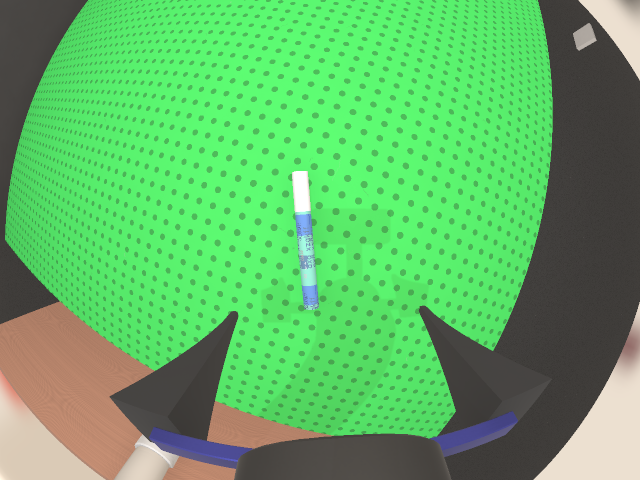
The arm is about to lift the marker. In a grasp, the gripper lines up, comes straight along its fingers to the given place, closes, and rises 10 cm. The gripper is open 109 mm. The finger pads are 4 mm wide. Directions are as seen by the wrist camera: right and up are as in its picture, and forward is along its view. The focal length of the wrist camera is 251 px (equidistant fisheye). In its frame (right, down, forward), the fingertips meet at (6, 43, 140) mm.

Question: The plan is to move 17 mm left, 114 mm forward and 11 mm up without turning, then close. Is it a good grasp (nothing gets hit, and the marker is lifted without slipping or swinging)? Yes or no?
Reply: Yes

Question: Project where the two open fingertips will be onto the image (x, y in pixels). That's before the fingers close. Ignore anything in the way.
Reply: (256, 271) and (361, 269)

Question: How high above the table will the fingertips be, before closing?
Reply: 8 mm

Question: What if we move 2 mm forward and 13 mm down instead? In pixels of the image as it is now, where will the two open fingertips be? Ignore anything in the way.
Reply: (240, 332) and (416, 327)

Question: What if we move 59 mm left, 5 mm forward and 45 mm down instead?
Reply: (171, 361) and (321, 374)

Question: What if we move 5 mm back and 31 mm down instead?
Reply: (239, 362) and (417, 357)

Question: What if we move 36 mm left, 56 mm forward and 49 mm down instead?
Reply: (223, 345) and (348, 348)
